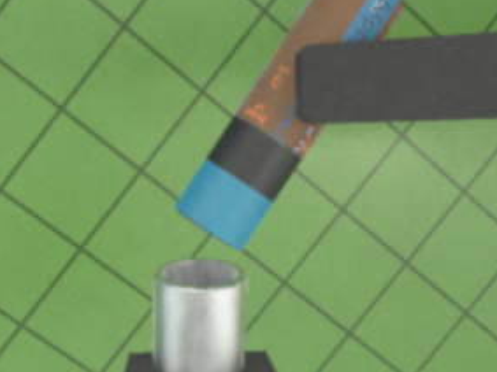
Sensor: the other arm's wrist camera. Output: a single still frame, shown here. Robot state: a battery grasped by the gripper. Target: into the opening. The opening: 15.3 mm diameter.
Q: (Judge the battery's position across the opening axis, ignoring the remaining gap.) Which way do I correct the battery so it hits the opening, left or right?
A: left
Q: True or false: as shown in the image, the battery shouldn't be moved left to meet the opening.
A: False
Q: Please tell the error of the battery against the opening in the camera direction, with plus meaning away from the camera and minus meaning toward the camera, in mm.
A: -13.0 mm
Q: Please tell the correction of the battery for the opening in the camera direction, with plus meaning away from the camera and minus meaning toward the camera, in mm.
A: +13.0 mm
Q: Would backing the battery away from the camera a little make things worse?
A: No
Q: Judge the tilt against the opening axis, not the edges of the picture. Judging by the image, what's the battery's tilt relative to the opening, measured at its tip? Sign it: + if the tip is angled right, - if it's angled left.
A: -33°
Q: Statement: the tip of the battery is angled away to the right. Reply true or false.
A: false
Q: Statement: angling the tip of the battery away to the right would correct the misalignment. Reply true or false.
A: true
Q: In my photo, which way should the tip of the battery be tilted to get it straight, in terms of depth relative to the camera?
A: Away from the camera
